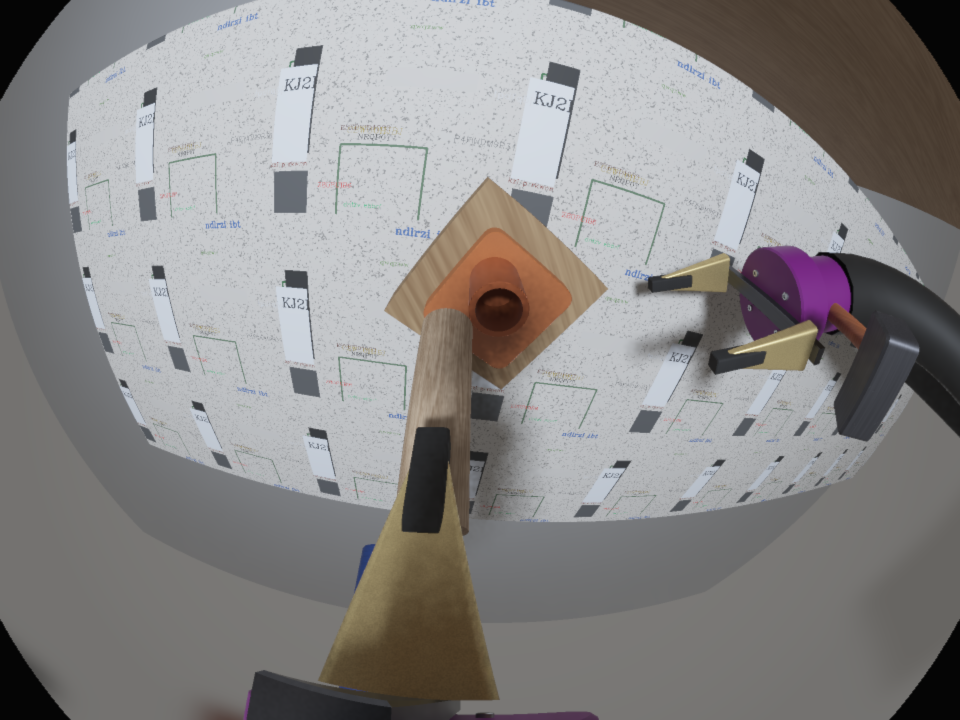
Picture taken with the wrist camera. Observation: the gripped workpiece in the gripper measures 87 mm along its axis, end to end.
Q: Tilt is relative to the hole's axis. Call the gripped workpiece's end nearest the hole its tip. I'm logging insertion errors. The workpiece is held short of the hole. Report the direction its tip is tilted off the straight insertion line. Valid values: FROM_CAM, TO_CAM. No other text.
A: TO_CAM
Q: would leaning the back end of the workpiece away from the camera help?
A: no
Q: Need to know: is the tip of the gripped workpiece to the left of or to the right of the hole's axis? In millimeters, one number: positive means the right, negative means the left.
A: -24
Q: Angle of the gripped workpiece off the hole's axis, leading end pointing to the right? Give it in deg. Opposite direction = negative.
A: 0.6
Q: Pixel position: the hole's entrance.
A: (499, 310)
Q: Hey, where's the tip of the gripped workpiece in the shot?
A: (447, 327)
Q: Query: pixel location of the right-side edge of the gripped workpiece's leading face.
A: (472, 327)
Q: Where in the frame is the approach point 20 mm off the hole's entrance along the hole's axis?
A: (502, 329)
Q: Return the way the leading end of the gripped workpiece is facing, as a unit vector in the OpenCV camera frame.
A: [0.00, -0.74, 0.68]
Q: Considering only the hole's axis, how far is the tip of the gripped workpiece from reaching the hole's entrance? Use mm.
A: 18 mm
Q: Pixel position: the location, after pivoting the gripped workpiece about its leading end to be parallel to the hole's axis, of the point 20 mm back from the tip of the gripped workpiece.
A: (443, 351)
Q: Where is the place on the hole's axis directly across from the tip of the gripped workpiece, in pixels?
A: (501, 327)
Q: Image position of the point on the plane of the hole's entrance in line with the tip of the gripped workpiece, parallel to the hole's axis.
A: (449, 310)
